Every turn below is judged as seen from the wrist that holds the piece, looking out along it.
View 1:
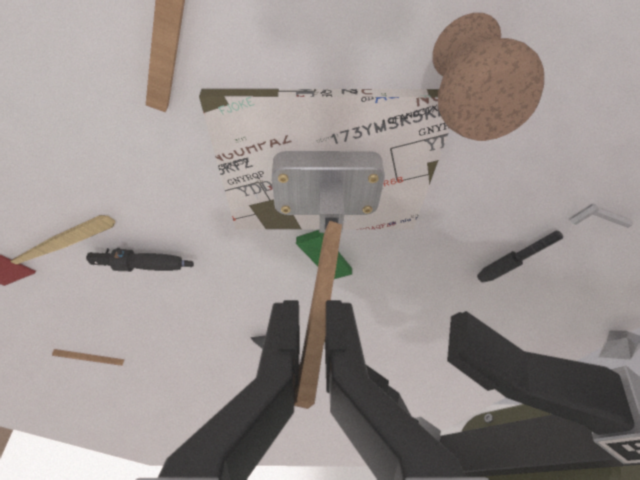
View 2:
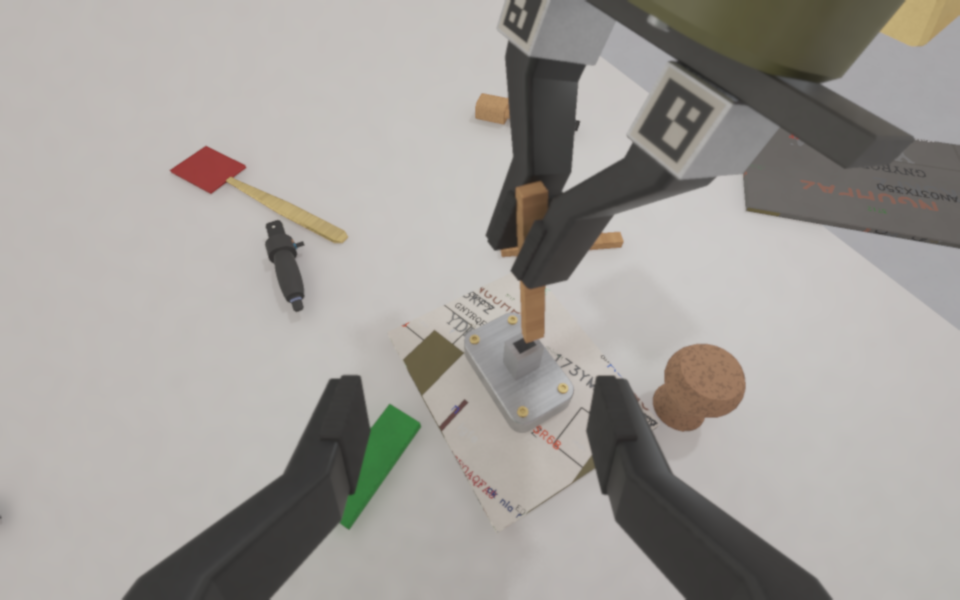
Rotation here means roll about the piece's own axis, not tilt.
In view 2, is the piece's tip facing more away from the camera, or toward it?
away

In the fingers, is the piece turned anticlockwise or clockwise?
clockwise

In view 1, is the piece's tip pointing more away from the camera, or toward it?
away
